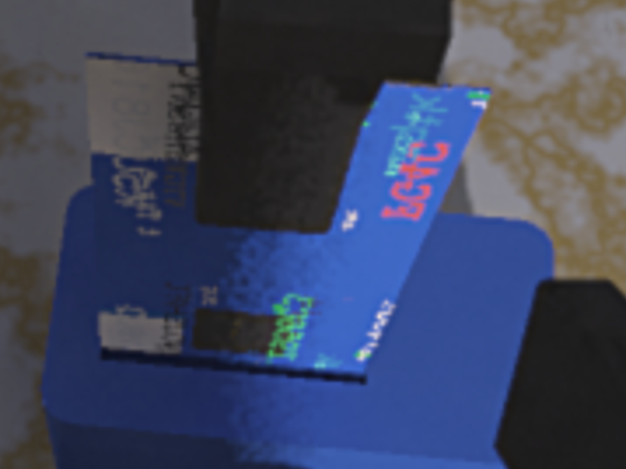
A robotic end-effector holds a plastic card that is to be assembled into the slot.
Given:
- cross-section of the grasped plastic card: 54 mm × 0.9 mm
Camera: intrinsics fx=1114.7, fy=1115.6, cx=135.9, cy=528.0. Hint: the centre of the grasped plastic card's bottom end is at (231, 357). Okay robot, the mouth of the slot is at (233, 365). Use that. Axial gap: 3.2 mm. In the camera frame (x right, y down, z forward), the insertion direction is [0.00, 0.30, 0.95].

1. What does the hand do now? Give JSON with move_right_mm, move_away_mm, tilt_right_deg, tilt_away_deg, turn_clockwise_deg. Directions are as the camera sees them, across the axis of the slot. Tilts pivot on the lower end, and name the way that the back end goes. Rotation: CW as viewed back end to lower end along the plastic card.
{"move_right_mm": 0.7, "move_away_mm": -0.1, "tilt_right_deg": -1, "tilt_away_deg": 0, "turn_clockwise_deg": 0}

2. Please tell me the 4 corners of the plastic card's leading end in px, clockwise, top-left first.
(108, 343), (355, 367), (355, 371), (107, 347)

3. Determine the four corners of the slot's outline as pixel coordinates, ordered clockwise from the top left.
(101, 346), (368, 371), (367, 384), (99, 359)

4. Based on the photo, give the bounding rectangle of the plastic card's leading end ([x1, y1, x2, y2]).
[107, 343, 355, 371]

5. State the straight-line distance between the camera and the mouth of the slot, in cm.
23.7 cm

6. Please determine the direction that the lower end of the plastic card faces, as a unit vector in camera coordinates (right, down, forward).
[-0.01, 0.29, 0.96]

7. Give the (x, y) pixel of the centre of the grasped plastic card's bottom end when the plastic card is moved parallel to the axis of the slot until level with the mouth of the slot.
(230, 364)

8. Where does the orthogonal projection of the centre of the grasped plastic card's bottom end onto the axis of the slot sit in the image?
(234, 358)
